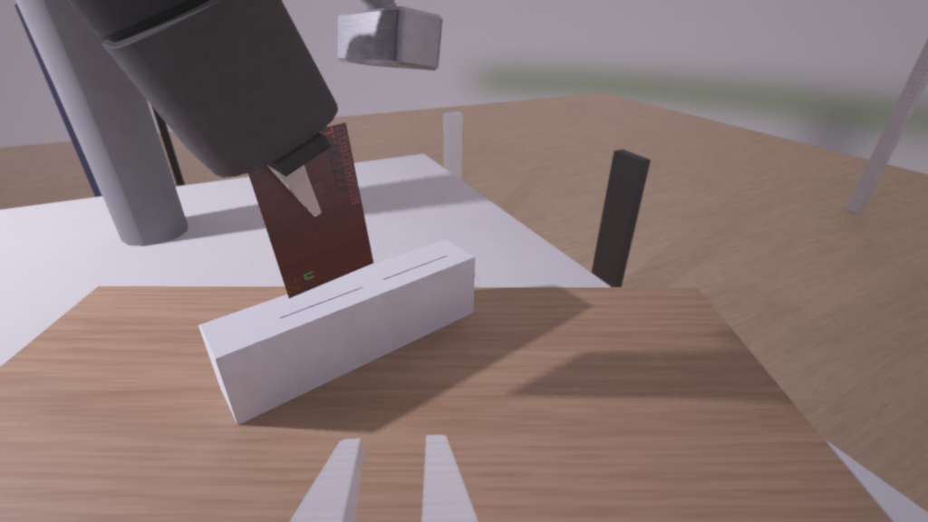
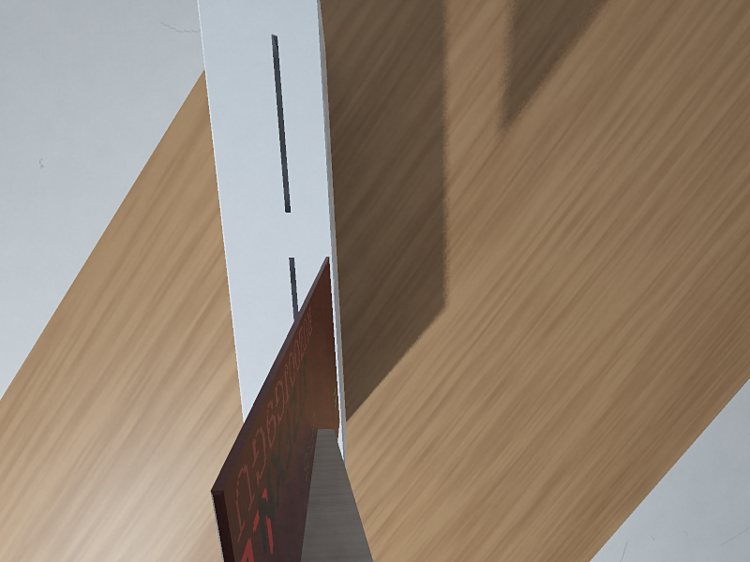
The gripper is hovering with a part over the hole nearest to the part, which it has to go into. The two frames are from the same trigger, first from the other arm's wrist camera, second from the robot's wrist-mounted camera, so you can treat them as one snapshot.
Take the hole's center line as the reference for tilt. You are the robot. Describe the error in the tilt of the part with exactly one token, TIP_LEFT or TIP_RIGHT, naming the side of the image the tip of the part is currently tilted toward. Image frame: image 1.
TIP_RIGHT
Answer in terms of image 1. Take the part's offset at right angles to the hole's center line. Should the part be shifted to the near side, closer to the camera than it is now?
No
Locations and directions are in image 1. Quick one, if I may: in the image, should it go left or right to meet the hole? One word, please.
left
